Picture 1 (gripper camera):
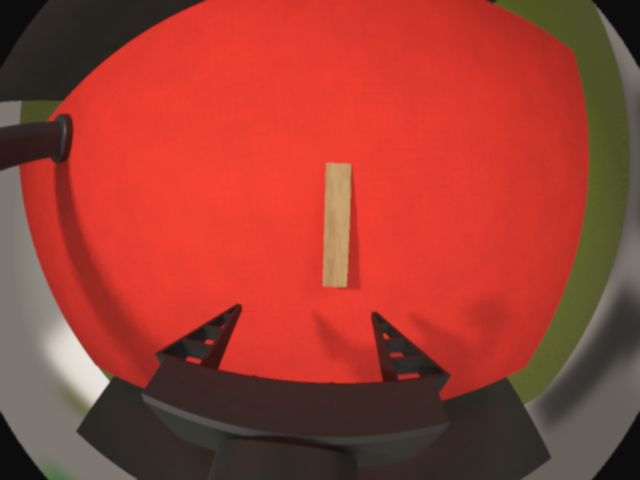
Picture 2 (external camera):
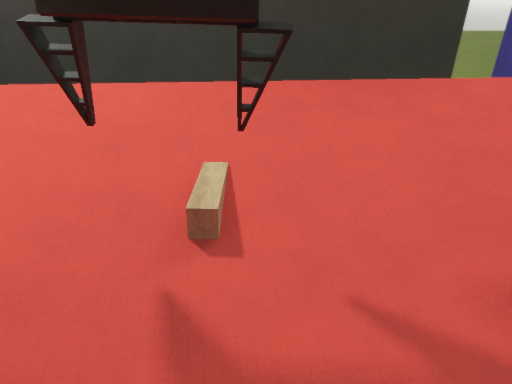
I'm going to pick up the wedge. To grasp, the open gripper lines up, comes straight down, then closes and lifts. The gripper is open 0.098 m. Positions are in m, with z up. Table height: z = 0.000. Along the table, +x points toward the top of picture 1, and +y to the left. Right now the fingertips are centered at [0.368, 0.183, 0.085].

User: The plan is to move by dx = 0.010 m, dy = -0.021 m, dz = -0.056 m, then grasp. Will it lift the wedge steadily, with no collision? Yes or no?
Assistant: No

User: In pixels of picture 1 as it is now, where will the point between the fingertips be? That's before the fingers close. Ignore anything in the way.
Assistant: [332, 267]

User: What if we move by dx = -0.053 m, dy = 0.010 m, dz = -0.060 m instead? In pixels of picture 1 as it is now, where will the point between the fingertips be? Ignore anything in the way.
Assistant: [302, 315]

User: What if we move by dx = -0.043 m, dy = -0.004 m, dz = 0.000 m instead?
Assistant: [312, 351]

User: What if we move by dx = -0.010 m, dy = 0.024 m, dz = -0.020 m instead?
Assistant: [279, 306]

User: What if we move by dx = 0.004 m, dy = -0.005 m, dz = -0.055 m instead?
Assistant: [315, 272]
